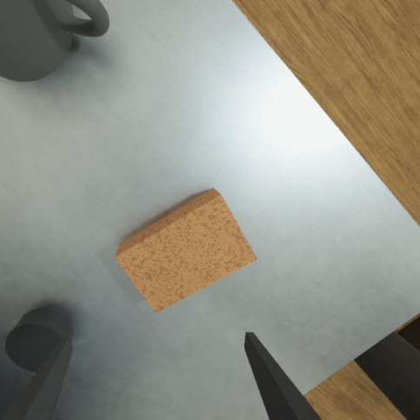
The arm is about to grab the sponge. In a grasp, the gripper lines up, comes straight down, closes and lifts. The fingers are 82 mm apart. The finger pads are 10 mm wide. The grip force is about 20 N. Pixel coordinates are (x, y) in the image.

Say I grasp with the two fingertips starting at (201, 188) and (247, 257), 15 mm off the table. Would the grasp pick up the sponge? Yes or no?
Yes
